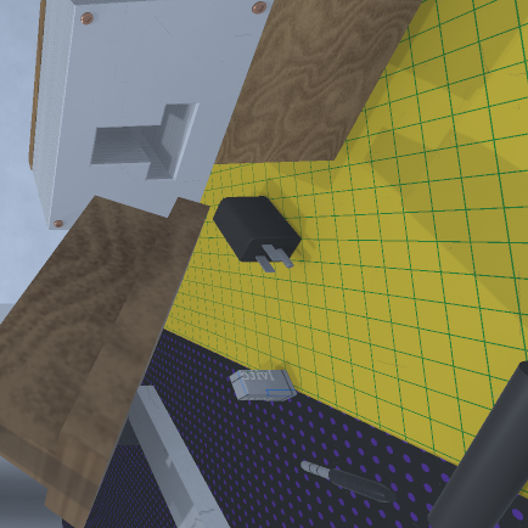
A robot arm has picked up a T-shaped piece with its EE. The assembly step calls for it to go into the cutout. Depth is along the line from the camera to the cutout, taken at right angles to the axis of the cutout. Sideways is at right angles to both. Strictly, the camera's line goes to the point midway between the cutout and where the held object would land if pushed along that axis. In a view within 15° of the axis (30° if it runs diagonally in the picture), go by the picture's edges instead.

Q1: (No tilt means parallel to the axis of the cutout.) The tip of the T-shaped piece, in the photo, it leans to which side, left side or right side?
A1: right
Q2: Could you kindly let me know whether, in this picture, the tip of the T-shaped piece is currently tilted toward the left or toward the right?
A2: The tip is tilted toward the right.
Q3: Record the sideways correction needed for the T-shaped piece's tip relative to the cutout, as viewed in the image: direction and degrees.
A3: Left, 28°
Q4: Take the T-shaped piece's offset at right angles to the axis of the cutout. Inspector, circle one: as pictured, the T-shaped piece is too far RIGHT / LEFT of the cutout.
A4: Left
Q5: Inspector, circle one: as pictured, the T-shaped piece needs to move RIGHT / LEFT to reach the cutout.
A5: Right
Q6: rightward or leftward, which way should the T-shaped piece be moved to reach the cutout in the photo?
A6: rightward
